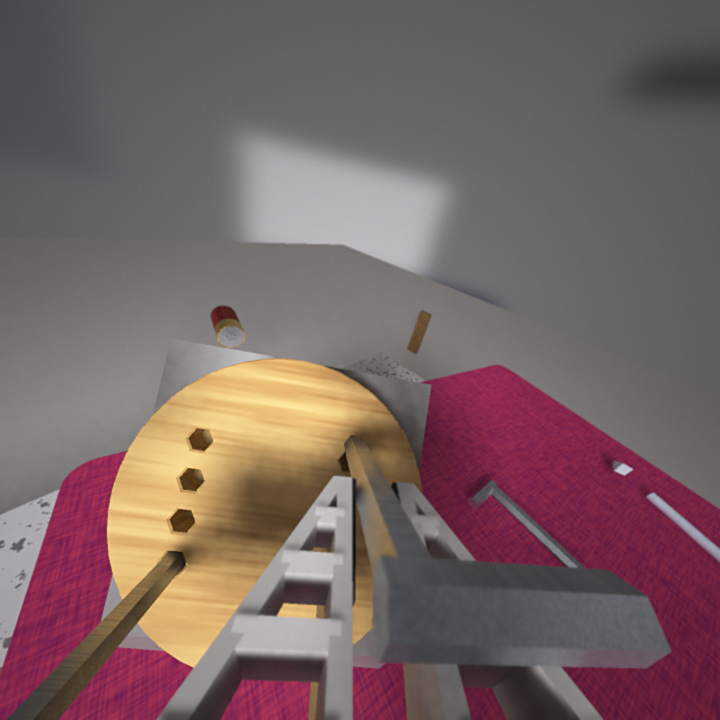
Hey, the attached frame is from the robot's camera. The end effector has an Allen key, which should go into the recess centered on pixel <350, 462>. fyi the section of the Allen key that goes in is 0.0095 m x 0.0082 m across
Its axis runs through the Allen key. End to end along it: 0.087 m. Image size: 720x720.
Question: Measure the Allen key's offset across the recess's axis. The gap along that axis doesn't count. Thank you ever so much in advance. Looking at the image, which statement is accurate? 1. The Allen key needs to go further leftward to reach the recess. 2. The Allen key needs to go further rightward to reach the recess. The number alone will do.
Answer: 1
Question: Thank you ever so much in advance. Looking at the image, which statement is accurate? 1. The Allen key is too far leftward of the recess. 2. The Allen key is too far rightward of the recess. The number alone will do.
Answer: 2
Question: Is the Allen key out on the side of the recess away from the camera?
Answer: No
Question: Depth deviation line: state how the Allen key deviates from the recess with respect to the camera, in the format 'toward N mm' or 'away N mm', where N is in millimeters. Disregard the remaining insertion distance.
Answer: toward 7.1 mm
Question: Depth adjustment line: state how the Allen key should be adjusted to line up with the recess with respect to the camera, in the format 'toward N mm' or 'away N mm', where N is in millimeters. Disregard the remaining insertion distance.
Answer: away 7.1 mm
